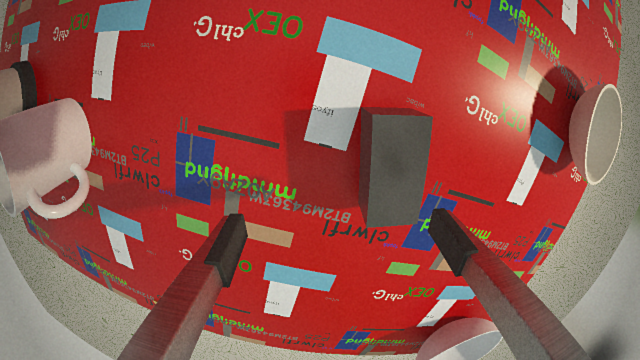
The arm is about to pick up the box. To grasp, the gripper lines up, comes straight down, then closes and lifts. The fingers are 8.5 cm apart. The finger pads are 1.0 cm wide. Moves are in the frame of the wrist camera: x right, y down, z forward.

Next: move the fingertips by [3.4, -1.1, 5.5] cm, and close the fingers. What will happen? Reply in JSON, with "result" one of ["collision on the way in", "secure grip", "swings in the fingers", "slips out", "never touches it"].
{"result": "secure grip"}
